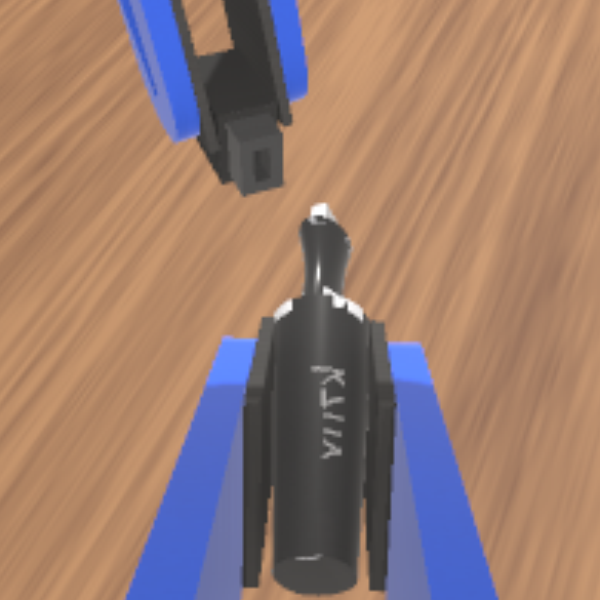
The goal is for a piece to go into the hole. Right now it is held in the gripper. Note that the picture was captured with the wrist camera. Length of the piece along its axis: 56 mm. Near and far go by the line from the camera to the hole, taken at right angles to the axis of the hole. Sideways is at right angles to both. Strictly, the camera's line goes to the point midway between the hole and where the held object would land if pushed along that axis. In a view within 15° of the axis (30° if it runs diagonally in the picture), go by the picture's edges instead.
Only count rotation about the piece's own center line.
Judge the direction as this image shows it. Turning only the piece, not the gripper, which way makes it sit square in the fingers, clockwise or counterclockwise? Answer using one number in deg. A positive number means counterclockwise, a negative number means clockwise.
-22.1
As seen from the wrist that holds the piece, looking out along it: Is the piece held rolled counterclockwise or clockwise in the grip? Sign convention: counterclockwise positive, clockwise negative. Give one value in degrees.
+22.1
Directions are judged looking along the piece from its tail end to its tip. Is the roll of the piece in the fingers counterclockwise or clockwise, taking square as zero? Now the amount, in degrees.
22.1° counterclockwise
